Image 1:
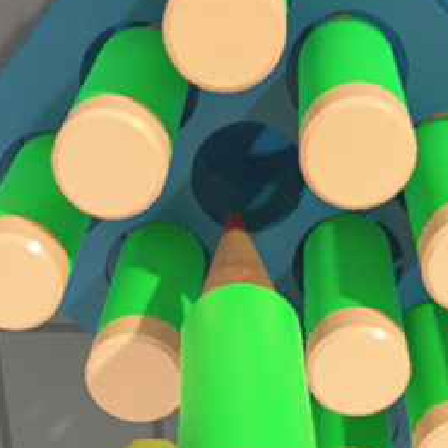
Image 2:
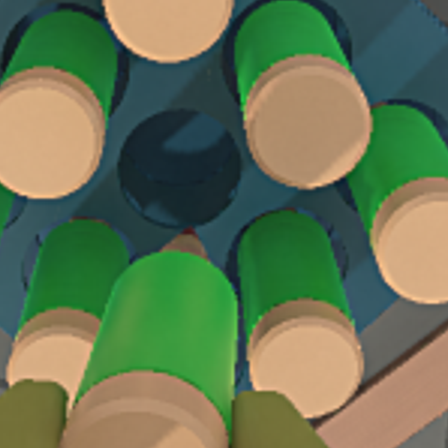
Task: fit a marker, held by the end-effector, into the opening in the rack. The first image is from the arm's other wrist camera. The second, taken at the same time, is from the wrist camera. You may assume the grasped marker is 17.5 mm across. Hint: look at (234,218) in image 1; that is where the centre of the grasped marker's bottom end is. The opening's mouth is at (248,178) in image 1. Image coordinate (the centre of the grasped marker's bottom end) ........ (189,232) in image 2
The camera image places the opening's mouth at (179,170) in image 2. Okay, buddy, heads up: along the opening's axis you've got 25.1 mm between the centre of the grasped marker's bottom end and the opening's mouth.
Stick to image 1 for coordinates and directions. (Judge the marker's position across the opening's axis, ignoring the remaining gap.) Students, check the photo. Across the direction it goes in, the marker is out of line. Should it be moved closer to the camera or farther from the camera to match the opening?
Farther
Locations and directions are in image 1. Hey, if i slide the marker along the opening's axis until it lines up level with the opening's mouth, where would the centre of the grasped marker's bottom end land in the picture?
(239,167)
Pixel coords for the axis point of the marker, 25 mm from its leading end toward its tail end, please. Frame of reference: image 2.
(179,282)
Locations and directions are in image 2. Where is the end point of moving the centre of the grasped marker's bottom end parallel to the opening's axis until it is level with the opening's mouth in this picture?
(188,183)
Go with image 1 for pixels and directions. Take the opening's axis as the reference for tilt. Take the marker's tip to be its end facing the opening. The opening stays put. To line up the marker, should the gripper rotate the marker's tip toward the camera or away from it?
Rotate the tip 4° away from the camera.
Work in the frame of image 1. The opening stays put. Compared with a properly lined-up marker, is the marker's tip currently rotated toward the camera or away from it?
The tip is rotated 4° toward the camera.
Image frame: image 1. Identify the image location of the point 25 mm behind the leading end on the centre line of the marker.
(238,291)
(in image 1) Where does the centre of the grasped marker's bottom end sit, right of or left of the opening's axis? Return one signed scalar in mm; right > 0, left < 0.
-2
